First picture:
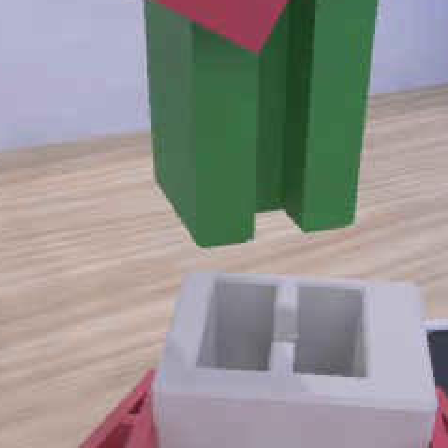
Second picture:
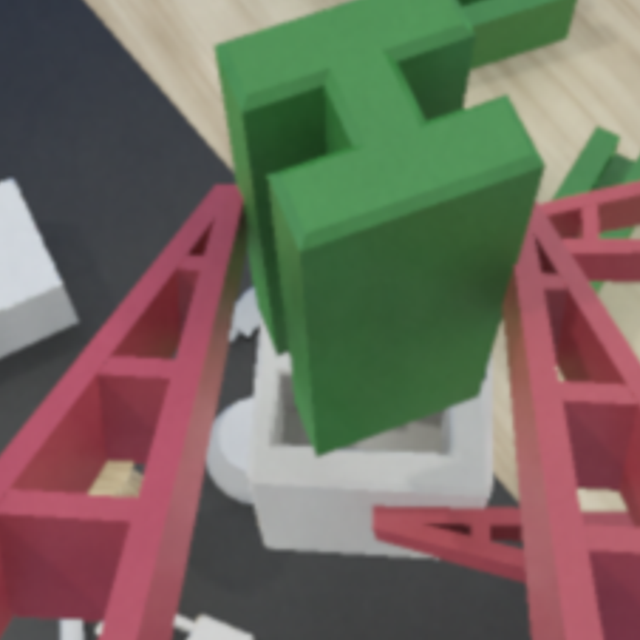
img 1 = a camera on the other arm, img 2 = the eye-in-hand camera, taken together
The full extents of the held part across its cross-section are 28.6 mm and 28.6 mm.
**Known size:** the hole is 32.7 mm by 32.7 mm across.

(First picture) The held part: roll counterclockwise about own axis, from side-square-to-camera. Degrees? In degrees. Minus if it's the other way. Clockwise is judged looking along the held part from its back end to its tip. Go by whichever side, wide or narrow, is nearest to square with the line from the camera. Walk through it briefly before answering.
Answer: Across its tip, its midline runs from (181, 215) to (314, 197)
Square to the camera, that would run from (178, 204) to (320, 207)
So it's rolled about 20° counterclockwise
Final answer: 20
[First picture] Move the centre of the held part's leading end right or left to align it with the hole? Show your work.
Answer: Tip at (249, 206), hole at (284, 322)
Gap along the axis ≈ 25.1 mm
Pushed straight in, it lands at (247, 320)
Its miss has a component of 37.0 px left
Scale that way ≈ 4.86 px/mm
Offset = 37.0 / 4.86 = 7.6 mm
Final answer: Right
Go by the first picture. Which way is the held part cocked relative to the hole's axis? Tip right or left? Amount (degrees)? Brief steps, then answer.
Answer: Tip at (249, 206)
20 mm back along its center line: (251, 94)
If it were straight, that would be at (251, 95)
The difference has a component of 0.1 px left
At about 5.92 px/mm, that's 0.1 / 5.92 = 0.0 mm
Its back end leans asin(0.0 / 20) = 0° that way
Final answer: 0°
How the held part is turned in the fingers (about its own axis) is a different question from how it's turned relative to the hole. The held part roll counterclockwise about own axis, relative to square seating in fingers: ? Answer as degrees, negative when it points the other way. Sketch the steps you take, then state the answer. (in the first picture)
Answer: Across its tip, its midline runs from (181, 215) to (314, 197)
Square in the fingers, that would run from (179, 202) to (320, 210)
So it's rolled about 25° counterclockwise
Final answer: 25
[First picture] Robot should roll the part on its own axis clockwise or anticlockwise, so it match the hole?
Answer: clockwise
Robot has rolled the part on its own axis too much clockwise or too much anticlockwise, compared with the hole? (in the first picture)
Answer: anticlockwise
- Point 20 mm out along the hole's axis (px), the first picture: (289, 233)
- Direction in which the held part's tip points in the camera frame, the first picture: [-0.02, 0.76, 0.64]
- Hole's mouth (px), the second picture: (365, 365)
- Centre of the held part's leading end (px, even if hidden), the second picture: (366, 353)
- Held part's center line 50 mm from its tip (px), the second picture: (371, 209)
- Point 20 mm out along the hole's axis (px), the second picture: (367, 323)
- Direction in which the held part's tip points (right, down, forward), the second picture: [0.02, 0.43, 0.90]
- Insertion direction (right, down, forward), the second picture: [0.02, 0.44, 0.90]
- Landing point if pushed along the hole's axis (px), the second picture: (363, 403)
